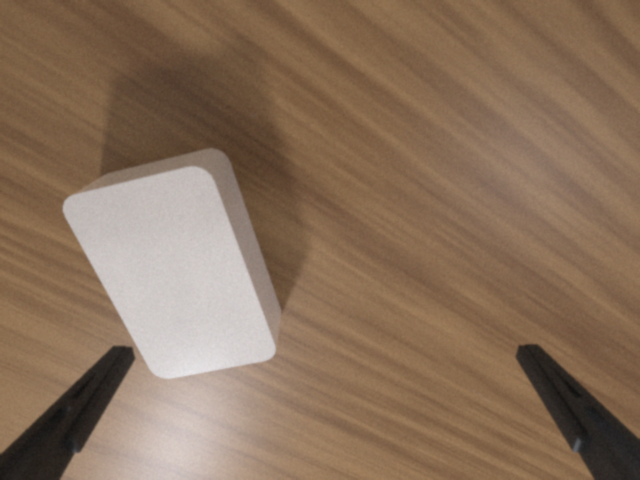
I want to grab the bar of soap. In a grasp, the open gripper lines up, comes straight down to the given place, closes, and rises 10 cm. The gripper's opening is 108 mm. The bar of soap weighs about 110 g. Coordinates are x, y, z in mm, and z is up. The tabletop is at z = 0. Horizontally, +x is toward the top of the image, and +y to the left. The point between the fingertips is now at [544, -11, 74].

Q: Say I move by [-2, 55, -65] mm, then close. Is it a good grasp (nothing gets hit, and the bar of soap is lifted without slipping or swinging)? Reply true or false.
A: true

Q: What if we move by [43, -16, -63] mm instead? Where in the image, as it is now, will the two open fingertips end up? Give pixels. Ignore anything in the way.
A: [223, 149] and [510, 147]

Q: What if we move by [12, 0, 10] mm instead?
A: [109, 342] and [542, 340]

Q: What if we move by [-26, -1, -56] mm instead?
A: [201, 311] and [450, 309]
